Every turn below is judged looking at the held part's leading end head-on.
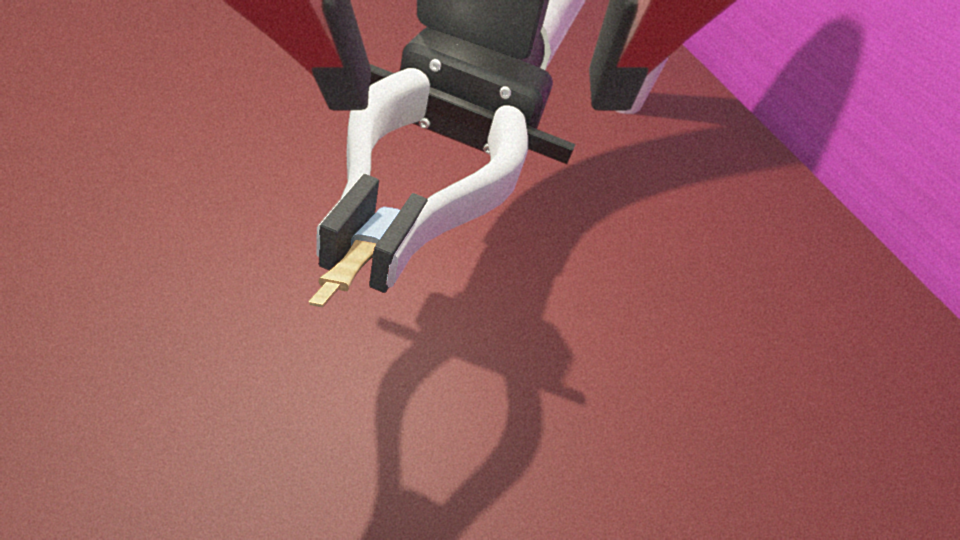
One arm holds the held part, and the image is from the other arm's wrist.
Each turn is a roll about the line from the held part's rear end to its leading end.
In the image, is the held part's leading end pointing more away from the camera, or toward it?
Toward
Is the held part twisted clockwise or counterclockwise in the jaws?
Counterclockwise
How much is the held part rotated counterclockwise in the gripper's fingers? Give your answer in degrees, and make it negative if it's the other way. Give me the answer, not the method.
14
